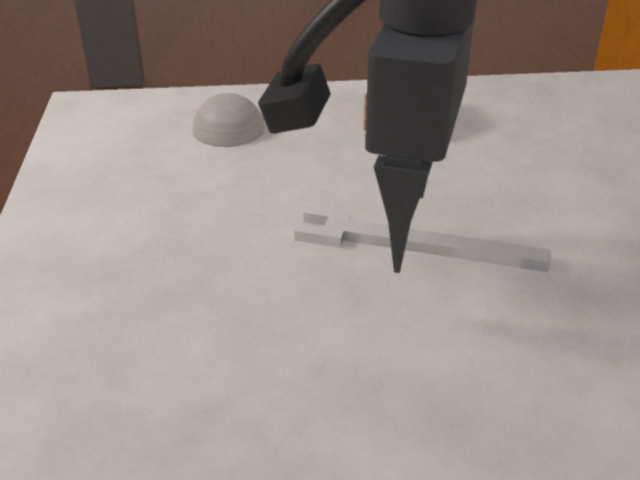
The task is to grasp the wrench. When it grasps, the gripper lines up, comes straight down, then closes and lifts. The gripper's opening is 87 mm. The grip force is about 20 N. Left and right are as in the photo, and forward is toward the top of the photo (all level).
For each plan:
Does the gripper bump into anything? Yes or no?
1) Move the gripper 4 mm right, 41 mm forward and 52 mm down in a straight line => Yes
